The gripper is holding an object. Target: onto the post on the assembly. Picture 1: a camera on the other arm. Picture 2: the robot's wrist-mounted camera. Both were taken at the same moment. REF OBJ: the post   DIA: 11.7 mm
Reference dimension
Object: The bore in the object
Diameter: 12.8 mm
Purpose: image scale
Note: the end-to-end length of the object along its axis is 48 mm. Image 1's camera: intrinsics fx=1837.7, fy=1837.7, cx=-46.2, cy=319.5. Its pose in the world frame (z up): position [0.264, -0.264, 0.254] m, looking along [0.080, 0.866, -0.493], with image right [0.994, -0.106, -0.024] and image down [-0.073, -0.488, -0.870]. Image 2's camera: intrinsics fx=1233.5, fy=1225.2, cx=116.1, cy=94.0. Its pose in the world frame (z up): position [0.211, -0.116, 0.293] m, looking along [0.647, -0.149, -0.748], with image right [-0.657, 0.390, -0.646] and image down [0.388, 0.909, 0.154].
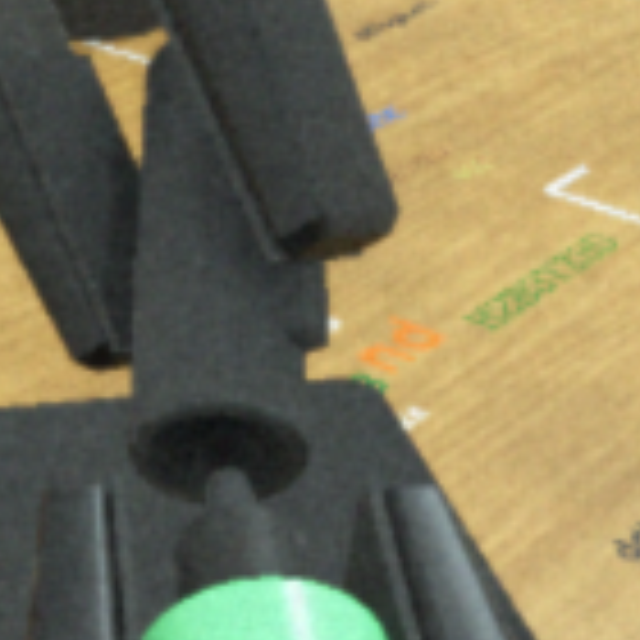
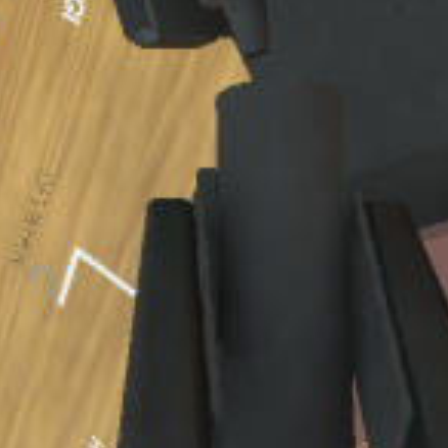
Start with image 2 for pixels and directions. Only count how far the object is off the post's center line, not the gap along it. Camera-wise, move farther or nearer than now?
Nearer
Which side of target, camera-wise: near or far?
Far.
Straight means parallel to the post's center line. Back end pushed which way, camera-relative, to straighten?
Away from the camera.
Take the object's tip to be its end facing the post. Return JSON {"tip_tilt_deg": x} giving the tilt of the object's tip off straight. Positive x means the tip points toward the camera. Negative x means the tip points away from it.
{"tip_tilt_deg": -7.5}
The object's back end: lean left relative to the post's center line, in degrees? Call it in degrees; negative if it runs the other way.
12.3
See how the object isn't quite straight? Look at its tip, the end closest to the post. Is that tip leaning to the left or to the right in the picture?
Right
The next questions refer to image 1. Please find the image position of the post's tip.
[227, 483]
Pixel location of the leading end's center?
[217, 457]
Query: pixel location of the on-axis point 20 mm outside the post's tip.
[202, 338]
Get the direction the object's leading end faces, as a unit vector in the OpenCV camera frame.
[-0.10, 0.77, -0.63]
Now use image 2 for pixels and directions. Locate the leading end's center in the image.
[278, 95]
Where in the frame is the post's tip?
[257, 53]
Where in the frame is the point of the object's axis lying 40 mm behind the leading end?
[286, 417]
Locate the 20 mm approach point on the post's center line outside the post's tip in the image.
[296, 205]
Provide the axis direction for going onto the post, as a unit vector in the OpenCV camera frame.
[-0.22, -0.96, 0.18]
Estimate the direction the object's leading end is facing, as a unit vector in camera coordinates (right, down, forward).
[0.01, -0.96, 0.28]
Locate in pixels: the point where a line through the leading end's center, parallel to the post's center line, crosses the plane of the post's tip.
[267, 53]
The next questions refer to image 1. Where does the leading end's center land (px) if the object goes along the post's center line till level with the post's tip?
[225, 501]
